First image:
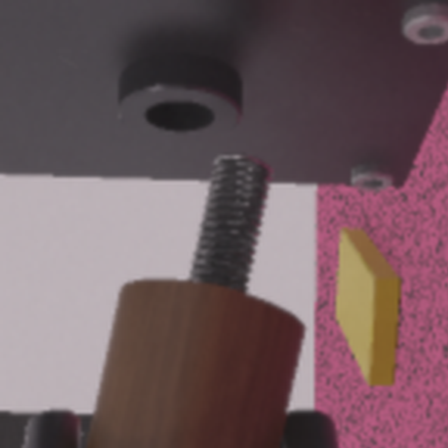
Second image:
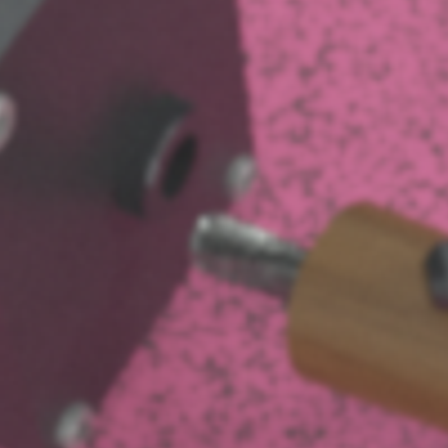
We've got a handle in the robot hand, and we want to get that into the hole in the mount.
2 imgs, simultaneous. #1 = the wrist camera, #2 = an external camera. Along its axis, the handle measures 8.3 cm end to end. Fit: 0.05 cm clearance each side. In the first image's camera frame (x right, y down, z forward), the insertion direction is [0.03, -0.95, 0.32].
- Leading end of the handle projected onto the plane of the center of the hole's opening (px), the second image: (172, 225)
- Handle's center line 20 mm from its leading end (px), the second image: (337, 291)
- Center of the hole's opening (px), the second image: (179, 166)
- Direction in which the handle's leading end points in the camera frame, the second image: [-0.86, -0.36, 0.36]

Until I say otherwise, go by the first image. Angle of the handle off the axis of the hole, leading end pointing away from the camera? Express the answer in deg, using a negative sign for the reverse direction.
-2

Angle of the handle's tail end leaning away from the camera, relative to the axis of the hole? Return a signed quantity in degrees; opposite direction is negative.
2
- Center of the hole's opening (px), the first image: (179, 116)
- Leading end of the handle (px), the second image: (206, 240)
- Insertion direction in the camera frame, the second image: [-0.89, -0.41, 0.18]
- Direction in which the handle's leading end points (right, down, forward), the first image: [0.21, -0.94, 0.28]

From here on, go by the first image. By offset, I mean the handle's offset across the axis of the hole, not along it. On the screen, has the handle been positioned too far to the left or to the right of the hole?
It has been positioned too far to the right.

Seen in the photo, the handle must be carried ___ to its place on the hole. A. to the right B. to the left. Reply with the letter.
B
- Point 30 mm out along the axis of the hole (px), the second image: (391, 261)
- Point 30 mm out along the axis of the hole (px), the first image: (172, 340)
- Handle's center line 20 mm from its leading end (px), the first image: (212, 310)

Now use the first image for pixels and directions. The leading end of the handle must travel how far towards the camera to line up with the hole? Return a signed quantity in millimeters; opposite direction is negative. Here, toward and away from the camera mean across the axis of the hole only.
3.7

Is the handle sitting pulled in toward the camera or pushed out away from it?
Pushed out away from the camera, 3.7 mm.
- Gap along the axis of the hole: 5.0 mm
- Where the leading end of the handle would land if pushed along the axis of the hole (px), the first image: (244, 130)

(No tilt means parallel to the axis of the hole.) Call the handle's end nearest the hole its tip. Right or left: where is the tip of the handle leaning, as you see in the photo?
right

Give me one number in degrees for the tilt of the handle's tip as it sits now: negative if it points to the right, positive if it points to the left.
-11°
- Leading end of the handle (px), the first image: (244, 165)
